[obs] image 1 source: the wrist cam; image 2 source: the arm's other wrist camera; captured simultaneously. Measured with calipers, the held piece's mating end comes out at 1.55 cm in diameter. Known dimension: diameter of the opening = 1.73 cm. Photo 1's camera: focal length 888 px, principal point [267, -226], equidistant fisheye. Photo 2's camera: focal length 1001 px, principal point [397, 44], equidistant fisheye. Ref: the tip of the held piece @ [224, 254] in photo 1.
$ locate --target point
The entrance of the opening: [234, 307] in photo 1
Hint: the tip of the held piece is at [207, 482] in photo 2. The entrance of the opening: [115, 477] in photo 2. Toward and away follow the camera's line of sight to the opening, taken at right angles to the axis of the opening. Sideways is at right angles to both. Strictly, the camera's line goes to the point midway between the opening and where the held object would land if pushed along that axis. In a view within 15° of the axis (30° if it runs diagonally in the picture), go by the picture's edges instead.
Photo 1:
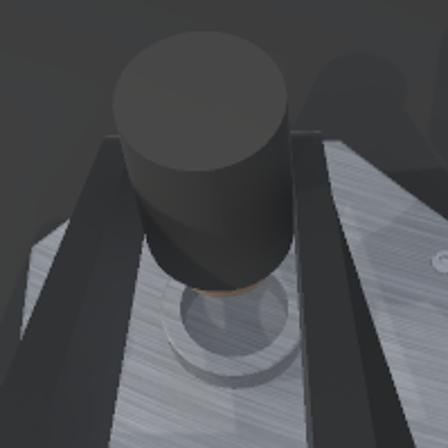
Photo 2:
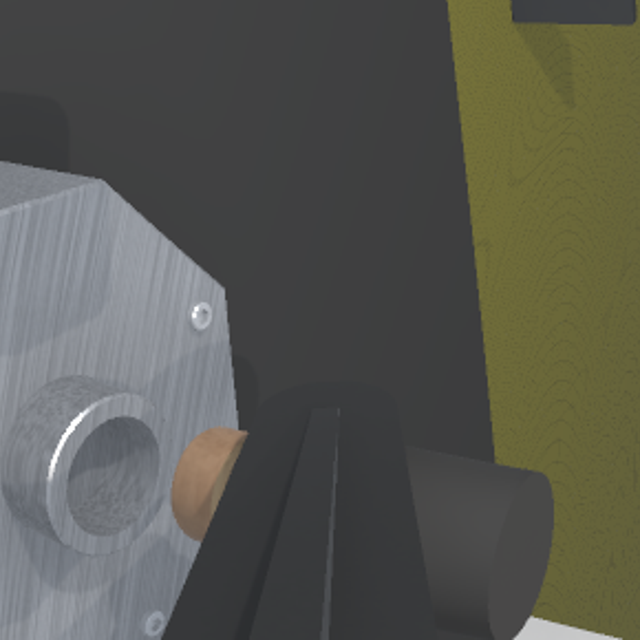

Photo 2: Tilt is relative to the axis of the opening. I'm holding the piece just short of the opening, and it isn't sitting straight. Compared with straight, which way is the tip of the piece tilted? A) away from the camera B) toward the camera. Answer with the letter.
B
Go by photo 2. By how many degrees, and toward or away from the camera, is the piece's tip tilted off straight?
2 degrees, toward the camera.
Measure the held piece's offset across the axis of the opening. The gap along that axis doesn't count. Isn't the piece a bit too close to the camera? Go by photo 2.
No
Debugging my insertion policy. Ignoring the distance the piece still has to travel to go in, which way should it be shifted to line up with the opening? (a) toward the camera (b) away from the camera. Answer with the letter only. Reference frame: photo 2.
a
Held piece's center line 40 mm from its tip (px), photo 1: [201, 110]
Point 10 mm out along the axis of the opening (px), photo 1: [231, 288]
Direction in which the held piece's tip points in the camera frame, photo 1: [0.03, 0.83, 0.56]
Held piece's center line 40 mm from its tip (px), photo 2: [500, 553]
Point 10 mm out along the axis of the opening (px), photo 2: [169, 499]
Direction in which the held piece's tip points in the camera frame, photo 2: [-0.89, 0.01, 0.46]
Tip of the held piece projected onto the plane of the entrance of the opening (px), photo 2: [139, 456]
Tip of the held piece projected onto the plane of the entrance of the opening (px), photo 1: [227, 280]
